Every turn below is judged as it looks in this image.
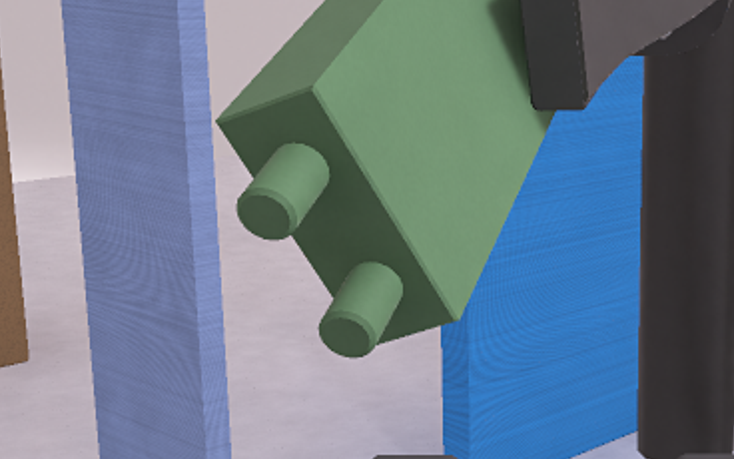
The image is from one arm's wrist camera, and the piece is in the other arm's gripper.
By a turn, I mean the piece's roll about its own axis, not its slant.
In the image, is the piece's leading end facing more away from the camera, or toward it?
toward
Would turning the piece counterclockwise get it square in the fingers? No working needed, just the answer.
no
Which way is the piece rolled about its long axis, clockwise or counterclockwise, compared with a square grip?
counterclockwise
